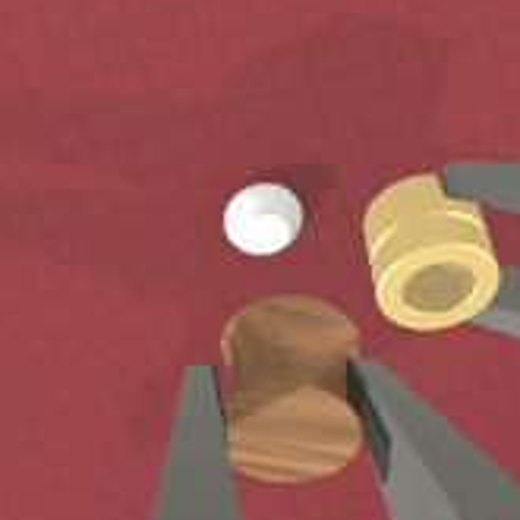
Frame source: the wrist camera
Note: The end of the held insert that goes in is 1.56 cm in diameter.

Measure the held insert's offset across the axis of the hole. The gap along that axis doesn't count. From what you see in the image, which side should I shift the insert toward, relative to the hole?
The right
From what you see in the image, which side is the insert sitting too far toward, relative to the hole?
The left
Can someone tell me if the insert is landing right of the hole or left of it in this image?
It's landing left of it.
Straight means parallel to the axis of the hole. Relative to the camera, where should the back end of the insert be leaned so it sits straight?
Away from the camera
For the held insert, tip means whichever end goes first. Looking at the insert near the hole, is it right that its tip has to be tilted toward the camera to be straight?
Yes
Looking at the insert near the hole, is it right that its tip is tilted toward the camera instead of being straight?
No
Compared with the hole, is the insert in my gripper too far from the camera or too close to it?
It's too close to the camera.
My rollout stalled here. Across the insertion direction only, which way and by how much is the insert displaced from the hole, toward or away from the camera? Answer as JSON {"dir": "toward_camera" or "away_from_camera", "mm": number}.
{"dir": "toward_camera", "mm": 30.0}
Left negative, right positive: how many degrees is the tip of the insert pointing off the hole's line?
5°
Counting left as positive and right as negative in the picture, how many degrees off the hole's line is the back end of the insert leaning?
5°
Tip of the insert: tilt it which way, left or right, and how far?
5° to the left
